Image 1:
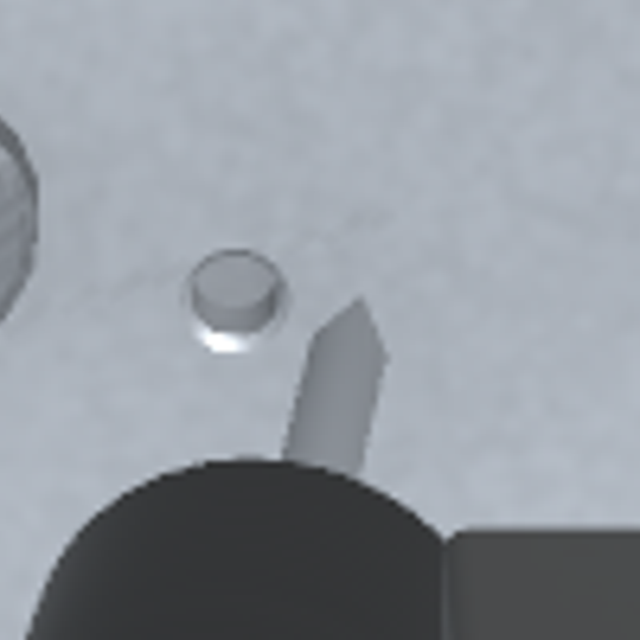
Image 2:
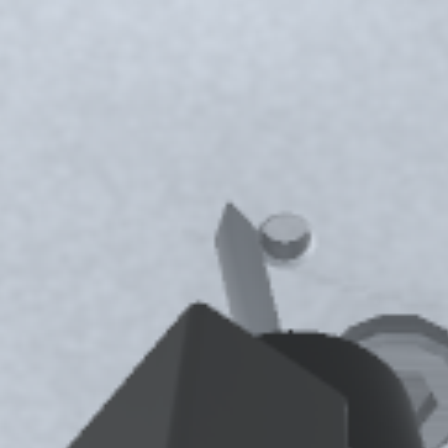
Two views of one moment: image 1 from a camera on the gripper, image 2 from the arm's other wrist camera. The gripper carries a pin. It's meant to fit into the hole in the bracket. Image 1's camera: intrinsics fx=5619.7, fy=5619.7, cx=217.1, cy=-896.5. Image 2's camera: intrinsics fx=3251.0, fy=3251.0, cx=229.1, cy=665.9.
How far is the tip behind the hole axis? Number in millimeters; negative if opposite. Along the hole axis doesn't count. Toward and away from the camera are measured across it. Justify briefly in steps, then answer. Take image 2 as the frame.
Image 2: tip at (228, 205), hole at (285, 241)
Image 1: tip at (360, 303), hole at (235, 301)
Let g be the gap along the axis, d the offset away from image 2's camera, and s the offset to the right in image 2
s ≈ -2.5 mm
In image 2 it looks -1.7 mm out along the axis: 0.47 g + 0.88 d + 0.02 s = -1.7
In image 1 it looks 0.1 mm out along the axis: 0.42 g - 0.72 d + 0.55 s = 0.1
Solving: g = 0.2 mm, d = -2.0 mm
Answer: -2.0

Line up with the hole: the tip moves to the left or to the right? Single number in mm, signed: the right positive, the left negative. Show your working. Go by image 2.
Tip at (228, 205), hole at (285, 241)
Gap along the axis ≈ 0.2 mm
Pushed straight in, it lands at (228, 203)
Its miss has a component of 56.5 px to the left
Scale that way ≈ 22.42 px/mm
Offset = 56.5 / 22.42 = 2.5 mm
Answer: 2.5

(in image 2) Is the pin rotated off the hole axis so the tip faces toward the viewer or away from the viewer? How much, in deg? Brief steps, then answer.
Tip at (228, 205)
10 mm back along its center line: (256, 327)
If it were straight, that would be at (227, 315)
The difference has a component of 13.0 px away from the viewer
At about 20.89 px/mm, that's 13.0 / 20.89 = 0.6 mm
Its back end leans asin(0.6 / 10) = 3° that way, so its tip points toward the viewer
Answer: toward, 3 deg

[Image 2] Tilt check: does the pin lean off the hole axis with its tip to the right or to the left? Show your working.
Tip at (228, 205)
10 mm back along its center line: (256, 327)
If it were straight, that would be at (227, 315)
The difference has a component of 28.9 px to the right
At about 23.83 px/mm, that's 28.9 / 23.83 = 1.2 mm
Its back end leans asin(1.2 / 10) = 7° that way, so its tip points to the left
Answer: left

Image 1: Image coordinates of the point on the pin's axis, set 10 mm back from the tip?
(313, 493)

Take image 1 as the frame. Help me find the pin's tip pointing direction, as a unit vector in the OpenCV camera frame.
[0.13, -0.24, 0.96]

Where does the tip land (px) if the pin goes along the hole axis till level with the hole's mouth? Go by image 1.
(359, 300)
